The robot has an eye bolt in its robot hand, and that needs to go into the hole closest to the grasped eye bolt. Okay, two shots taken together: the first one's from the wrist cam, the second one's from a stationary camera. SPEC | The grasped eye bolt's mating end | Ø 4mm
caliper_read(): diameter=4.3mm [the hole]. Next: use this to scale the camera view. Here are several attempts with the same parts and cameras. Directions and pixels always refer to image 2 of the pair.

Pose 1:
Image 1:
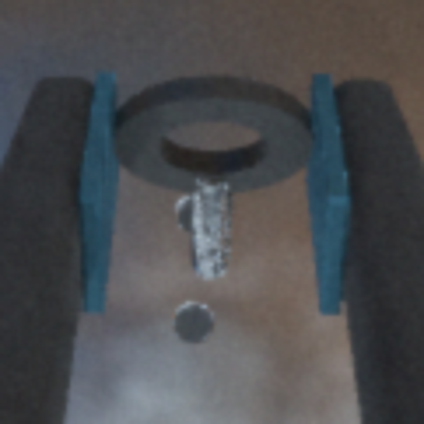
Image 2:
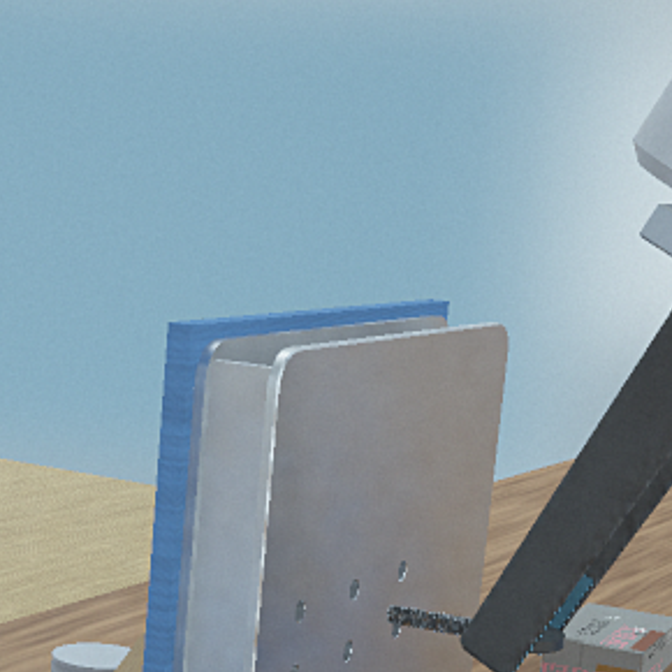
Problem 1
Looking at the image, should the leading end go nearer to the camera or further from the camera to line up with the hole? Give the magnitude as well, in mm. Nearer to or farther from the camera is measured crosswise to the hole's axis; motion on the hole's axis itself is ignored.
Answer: 0.6 mm further
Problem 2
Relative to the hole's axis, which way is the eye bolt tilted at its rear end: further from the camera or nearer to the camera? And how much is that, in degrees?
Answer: 2 degrees further
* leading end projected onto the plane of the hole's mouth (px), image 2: [349, 606]

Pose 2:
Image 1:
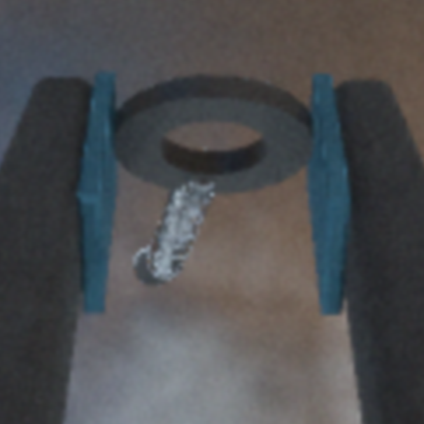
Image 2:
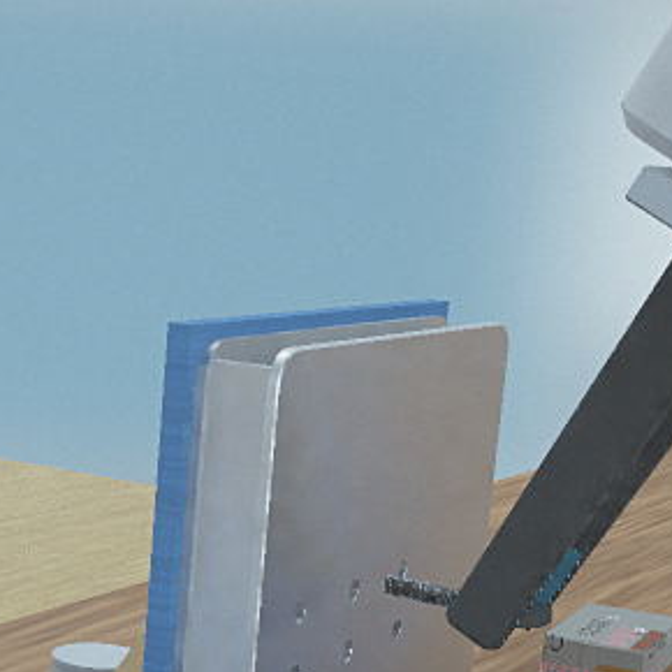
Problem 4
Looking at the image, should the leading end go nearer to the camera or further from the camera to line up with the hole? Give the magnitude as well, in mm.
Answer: 1.8 mm further
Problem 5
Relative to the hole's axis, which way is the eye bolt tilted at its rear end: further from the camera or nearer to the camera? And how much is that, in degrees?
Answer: 8 degrees nearer
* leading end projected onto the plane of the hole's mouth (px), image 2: [352, 577]

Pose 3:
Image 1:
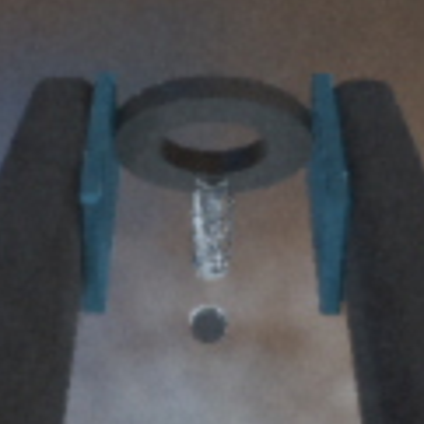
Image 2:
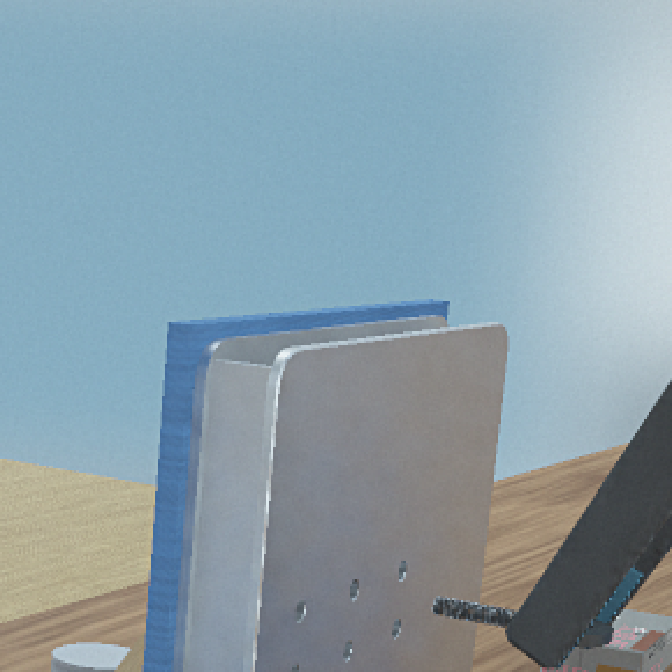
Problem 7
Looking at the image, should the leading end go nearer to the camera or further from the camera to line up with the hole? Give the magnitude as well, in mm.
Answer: 0.0 mm
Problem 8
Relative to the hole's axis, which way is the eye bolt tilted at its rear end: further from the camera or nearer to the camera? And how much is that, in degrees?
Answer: 0 degrees
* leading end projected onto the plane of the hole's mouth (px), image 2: [354, 589]
